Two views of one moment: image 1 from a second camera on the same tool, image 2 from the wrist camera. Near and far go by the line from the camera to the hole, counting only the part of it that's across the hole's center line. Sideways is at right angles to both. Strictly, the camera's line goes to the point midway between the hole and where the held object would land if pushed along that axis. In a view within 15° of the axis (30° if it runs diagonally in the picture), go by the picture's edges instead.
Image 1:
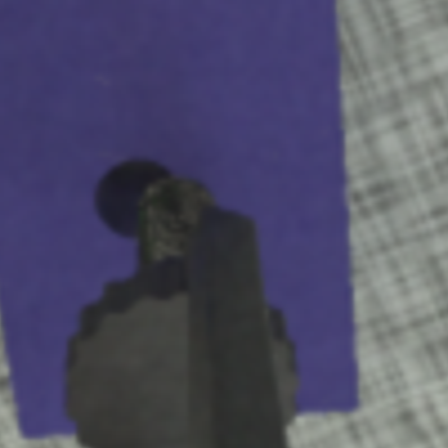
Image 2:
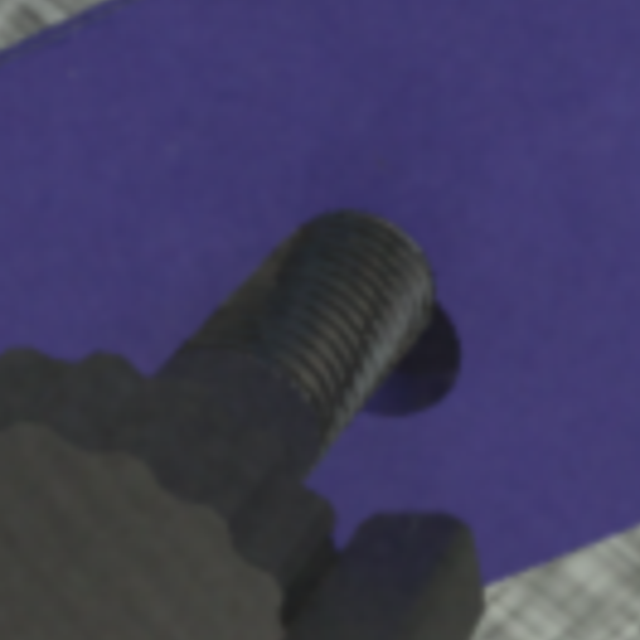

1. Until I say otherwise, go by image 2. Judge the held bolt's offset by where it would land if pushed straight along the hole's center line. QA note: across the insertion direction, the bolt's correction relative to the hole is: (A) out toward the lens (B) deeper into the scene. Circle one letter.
B
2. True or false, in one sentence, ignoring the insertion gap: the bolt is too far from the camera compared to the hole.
False, it is not too far from the camera.
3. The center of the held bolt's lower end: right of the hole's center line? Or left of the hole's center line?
Left
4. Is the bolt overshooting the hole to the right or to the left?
left
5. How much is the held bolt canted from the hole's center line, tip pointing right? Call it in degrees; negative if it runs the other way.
0
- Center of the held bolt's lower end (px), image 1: [178, 211]
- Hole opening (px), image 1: [138, 200]
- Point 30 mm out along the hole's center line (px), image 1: [135, 320]
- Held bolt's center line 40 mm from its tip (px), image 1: [181, 381]
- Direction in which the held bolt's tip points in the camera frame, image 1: [0.01, -0.51, 0.86]
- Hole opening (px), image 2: [378, 344]
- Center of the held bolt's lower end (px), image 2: [362, 276]
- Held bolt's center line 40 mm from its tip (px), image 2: [73, 609]
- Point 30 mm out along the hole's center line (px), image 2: [190, 584]
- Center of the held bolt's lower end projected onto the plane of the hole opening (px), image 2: [362, 275]
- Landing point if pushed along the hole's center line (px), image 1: [178, 210]
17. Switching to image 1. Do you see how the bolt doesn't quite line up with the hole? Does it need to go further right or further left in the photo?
It needs to go further left.
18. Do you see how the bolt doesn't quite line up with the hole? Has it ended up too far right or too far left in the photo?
It's ended up too far right.
